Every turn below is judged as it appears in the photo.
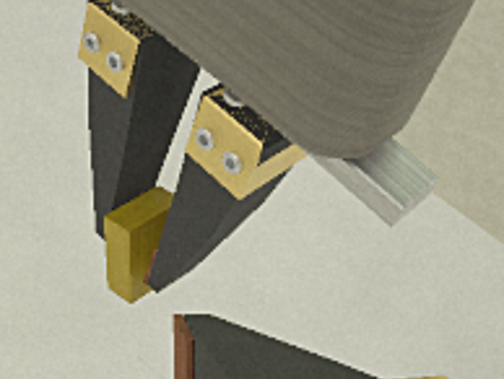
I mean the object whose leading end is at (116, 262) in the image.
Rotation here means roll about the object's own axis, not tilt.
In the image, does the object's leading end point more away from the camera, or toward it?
Toward
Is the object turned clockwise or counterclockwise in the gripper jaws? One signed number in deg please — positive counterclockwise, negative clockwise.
19
